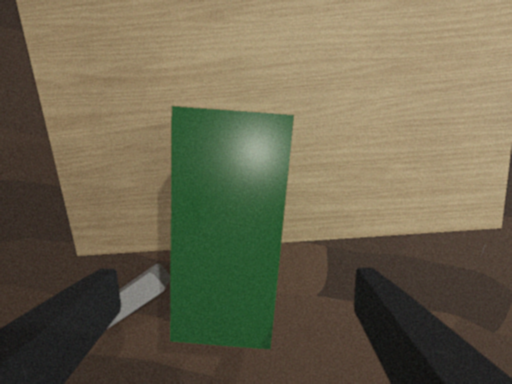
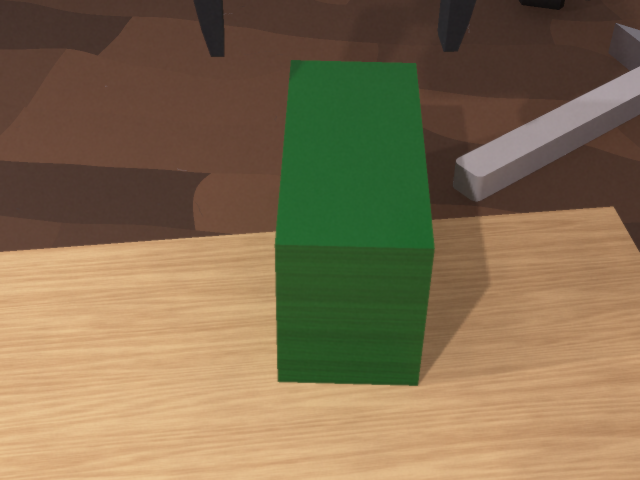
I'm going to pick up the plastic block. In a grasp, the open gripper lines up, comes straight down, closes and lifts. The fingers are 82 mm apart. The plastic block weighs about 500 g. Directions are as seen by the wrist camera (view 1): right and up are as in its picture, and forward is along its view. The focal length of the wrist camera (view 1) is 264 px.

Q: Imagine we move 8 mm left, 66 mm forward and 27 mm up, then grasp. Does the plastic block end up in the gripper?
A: Yes.

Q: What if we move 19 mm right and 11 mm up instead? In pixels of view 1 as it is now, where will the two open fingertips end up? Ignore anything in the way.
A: [172, 258] and [409, 257]

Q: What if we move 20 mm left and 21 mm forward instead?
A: [98, 270] and [289, 270]
